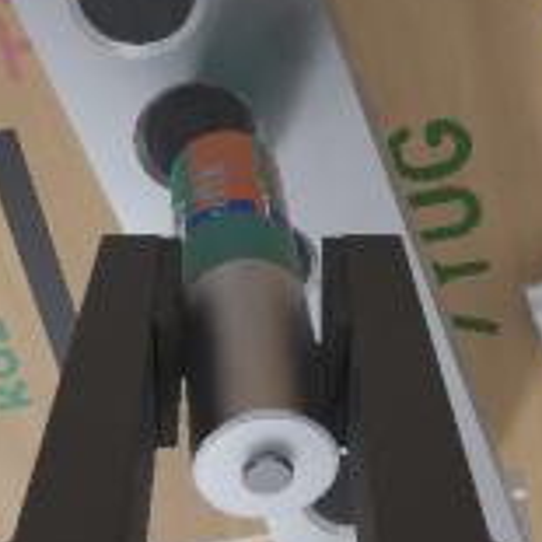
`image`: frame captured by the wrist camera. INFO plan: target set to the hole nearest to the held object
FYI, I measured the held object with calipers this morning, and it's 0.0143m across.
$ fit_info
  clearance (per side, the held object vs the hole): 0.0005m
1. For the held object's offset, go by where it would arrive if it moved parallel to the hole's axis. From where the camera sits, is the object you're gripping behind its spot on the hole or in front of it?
Behind

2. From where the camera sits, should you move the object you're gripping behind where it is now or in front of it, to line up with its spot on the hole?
In front

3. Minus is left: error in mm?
3 mm

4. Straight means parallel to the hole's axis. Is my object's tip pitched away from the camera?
No.

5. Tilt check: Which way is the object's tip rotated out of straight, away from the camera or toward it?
The tip is rotated 3.2° toward the camera.

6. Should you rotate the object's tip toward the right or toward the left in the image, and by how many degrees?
Toward the right, 4.3°

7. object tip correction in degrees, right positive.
4.3
